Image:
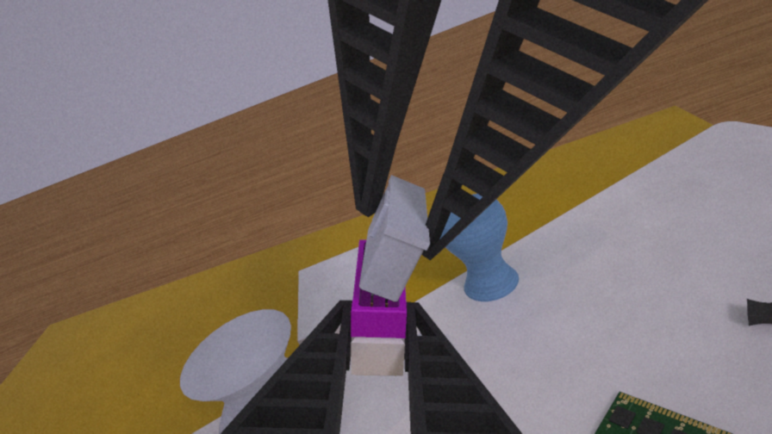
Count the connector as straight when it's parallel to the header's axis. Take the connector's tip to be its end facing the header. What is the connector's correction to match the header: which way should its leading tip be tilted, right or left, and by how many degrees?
Right, 21 degrees
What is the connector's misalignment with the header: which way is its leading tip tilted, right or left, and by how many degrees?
Left, 21 degrees
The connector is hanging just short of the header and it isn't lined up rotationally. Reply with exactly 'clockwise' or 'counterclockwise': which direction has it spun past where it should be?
clockwise
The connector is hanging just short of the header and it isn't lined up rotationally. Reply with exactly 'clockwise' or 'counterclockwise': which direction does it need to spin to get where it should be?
counterclockwise
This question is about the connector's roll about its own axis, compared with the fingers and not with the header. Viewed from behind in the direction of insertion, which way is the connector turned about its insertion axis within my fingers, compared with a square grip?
Anticlockwise
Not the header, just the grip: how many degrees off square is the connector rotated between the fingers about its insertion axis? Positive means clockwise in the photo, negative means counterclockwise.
-31°
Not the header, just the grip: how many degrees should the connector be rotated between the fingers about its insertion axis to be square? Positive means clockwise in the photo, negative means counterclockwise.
31°
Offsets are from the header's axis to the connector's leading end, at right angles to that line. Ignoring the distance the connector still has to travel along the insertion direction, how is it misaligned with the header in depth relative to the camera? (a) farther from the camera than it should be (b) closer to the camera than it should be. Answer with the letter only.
b
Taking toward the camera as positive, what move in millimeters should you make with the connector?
-2.7 mm
